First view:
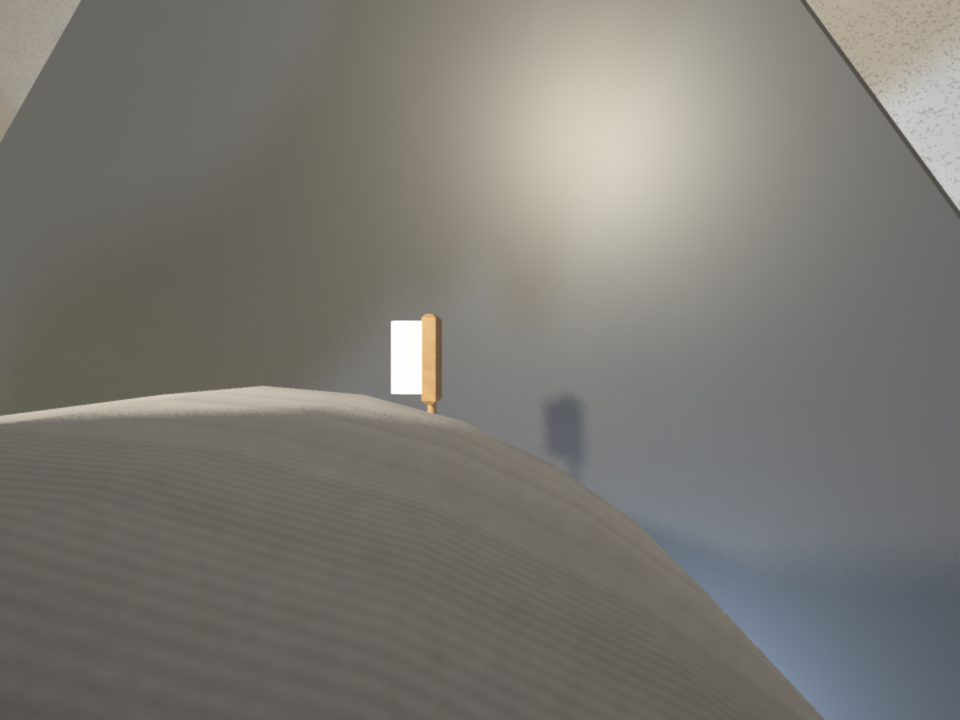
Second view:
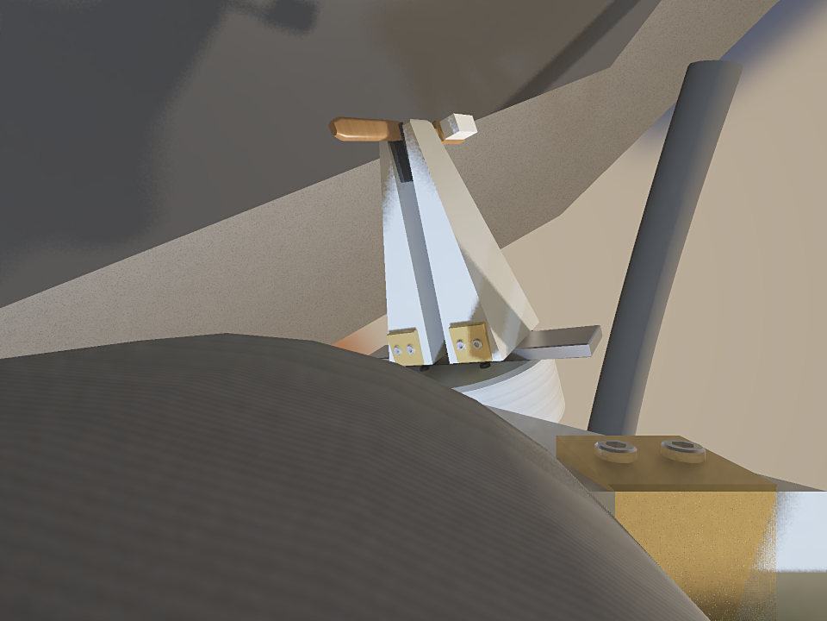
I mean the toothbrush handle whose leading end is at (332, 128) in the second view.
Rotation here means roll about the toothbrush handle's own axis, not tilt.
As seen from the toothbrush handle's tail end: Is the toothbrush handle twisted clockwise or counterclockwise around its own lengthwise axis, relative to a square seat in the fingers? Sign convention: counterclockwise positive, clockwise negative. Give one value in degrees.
-4.6
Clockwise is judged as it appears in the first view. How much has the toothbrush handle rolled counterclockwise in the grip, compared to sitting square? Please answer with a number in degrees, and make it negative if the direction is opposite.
-4.6
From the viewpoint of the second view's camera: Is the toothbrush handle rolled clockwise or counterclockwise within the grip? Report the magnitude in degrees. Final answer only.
4.6° counterclockwise
